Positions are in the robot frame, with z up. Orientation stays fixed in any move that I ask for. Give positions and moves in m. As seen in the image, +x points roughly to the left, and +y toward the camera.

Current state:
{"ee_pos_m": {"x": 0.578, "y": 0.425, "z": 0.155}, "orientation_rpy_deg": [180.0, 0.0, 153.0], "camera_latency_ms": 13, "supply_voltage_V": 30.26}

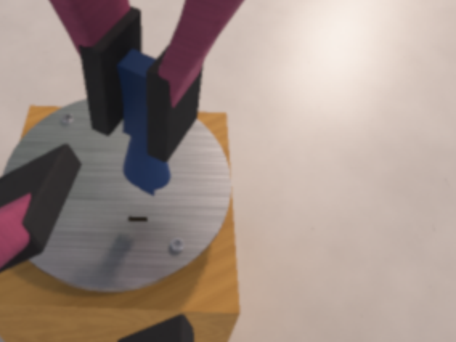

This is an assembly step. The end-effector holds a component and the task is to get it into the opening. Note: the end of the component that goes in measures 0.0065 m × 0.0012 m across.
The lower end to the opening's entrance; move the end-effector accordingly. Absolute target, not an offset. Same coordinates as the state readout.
{"x": 0.581, "y": 0.431, "z": 0.145}
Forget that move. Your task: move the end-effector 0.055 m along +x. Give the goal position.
{"x": 0.633, "y": 0.425, "z": 0.155}
